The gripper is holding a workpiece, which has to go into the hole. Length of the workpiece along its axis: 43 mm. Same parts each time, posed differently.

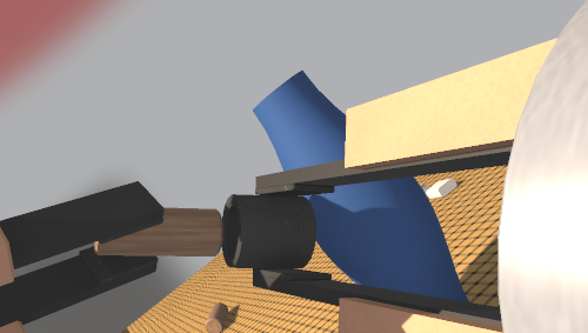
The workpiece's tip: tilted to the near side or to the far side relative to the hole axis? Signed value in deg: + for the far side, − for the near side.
0
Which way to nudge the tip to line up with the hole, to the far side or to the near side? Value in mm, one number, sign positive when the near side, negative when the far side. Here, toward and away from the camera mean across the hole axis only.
-1
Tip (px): [217, 232]

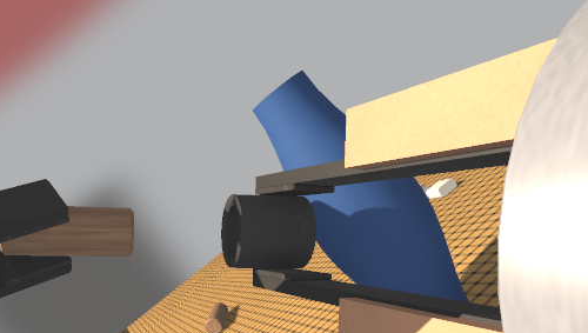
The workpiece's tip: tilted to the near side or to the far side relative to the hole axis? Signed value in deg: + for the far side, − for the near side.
-1
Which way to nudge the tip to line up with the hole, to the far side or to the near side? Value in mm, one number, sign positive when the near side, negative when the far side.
-1
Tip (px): [132, 232]

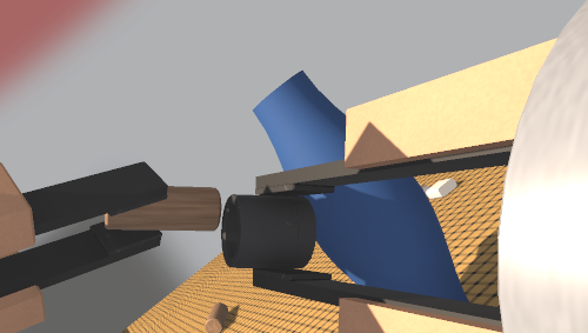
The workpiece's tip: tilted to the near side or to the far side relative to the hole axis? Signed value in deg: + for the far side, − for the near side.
0
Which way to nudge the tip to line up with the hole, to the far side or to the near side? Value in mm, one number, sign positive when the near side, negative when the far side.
15
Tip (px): [216, 209]

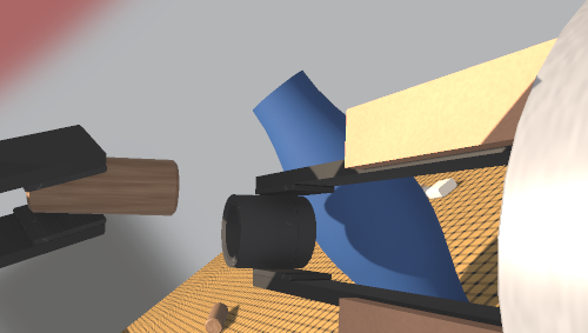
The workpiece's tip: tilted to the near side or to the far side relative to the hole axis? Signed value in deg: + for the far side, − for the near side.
0
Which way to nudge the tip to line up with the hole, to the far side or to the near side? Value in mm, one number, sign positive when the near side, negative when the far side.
-19
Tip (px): [175, 188]

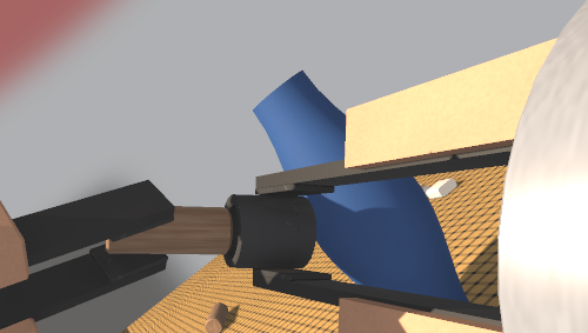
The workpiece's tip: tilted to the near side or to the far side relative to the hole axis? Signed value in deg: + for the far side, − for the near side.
0
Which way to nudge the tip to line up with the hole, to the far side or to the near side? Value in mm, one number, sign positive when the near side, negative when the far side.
0
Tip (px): [227, 231]

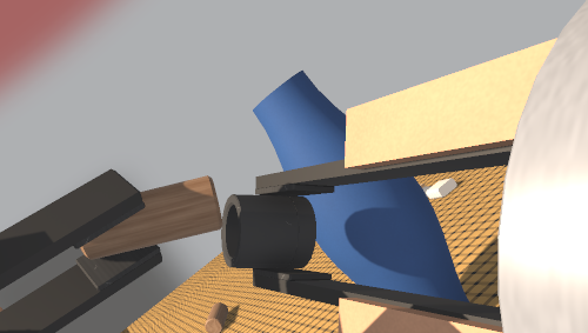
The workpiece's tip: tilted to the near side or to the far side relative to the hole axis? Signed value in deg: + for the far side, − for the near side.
-12
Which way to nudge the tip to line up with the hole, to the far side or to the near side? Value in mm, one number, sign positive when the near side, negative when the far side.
-22
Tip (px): [217, 201]

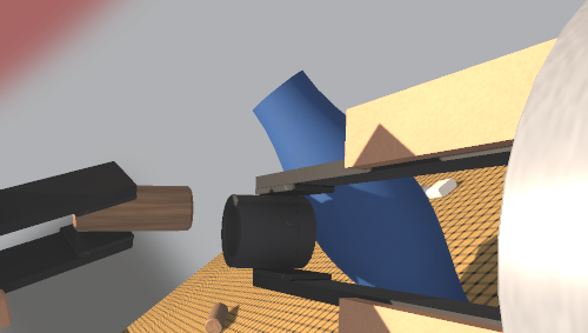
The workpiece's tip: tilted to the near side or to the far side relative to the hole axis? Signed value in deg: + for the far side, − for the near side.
-2
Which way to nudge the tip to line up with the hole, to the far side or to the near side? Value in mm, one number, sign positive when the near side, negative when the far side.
11
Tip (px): [190, 208]

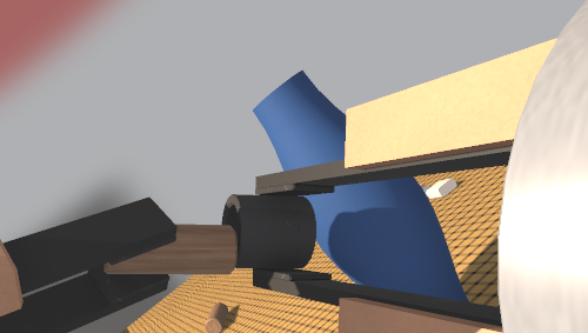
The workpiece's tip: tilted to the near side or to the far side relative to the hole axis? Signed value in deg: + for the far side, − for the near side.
0
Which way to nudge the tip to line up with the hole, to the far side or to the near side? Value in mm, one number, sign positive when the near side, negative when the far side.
-8
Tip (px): [231, 250]
